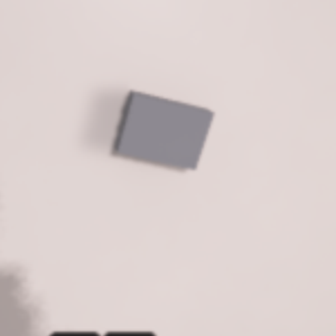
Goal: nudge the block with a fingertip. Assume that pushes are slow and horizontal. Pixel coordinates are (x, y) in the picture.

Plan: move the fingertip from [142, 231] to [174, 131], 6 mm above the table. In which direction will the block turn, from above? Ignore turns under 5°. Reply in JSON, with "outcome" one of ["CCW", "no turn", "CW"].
{"outcome": "CCW"}
